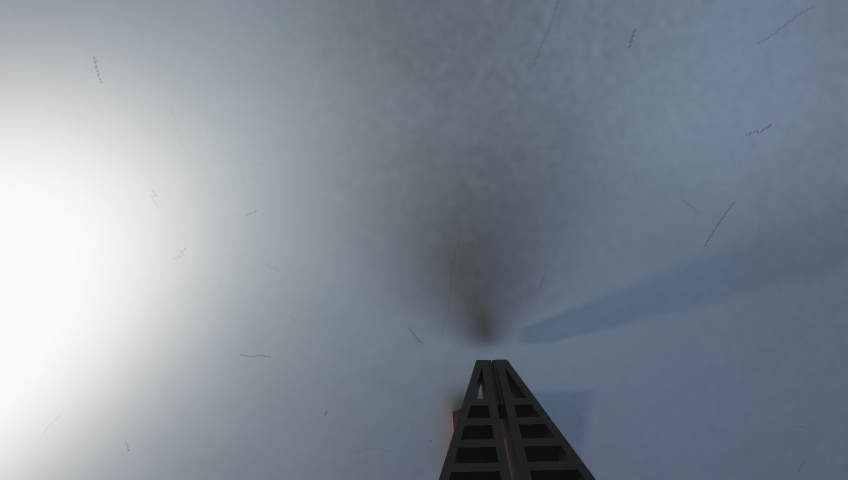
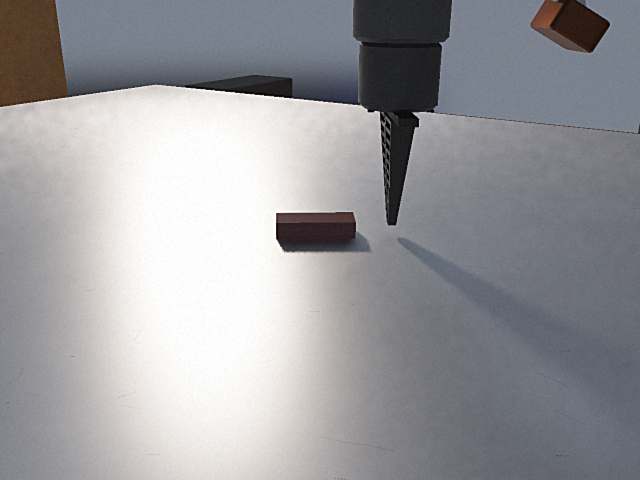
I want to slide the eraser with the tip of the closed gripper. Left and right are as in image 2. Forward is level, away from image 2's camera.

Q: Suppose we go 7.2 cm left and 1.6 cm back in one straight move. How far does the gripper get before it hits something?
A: About 2.5 cm
